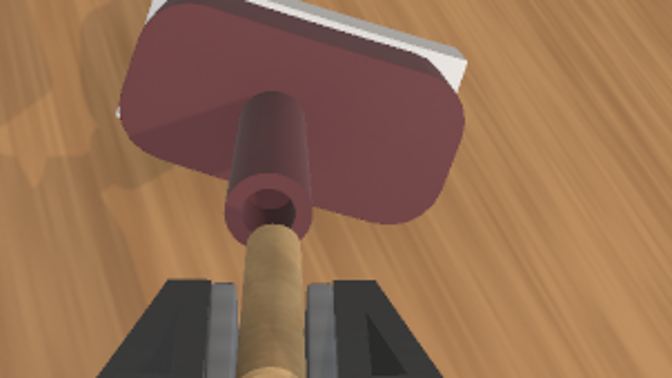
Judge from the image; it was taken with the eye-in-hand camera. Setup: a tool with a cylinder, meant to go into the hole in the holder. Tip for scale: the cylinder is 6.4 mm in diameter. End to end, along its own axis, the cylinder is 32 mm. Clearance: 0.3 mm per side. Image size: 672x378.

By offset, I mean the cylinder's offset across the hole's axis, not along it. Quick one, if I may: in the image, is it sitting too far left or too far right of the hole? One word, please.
right

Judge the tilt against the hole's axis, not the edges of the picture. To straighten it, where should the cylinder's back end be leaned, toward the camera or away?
It should be leaned toward the camera.

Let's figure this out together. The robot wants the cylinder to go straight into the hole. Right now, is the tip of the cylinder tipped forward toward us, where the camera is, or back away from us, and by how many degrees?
Forward toward us, 3 degrees.
